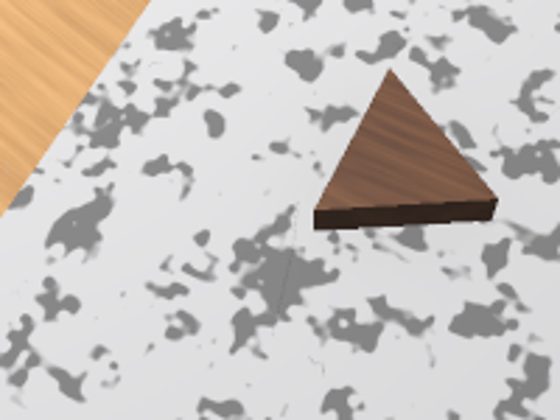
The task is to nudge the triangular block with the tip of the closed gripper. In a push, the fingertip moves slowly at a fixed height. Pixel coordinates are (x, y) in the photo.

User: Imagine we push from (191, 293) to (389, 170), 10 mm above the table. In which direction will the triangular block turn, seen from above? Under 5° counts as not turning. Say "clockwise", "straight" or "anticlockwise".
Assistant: straight
